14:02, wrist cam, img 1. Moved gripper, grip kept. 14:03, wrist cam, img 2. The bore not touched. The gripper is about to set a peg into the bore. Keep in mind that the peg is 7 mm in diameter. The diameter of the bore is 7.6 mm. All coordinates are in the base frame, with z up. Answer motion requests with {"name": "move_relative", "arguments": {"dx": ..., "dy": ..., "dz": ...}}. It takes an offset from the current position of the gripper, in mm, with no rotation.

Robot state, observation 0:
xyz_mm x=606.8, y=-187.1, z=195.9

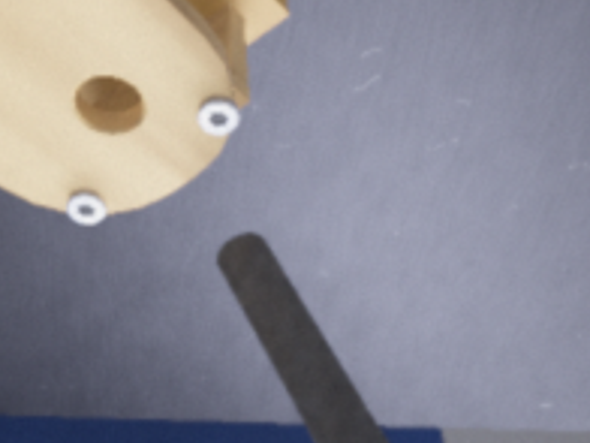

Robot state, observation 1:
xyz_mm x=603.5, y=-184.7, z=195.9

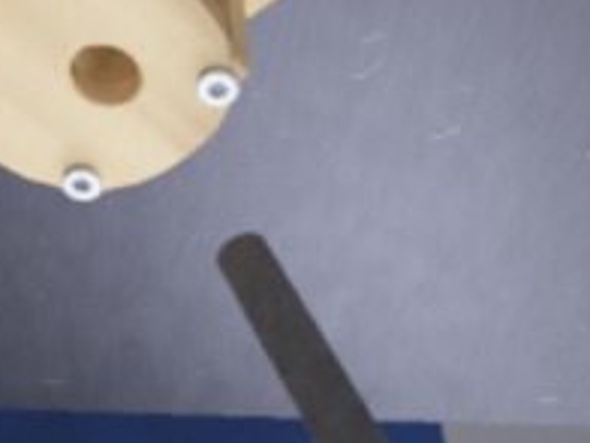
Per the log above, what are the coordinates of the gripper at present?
x=603.5, y=-184.7, z=195.9

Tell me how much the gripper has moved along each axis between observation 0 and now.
x=-3.3, y=2.4, z=0.0

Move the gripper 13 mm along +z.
{"name": "move_relative", "arguments": {"dx": 0.0, "dy": 0.0, "dz": 13.0}}
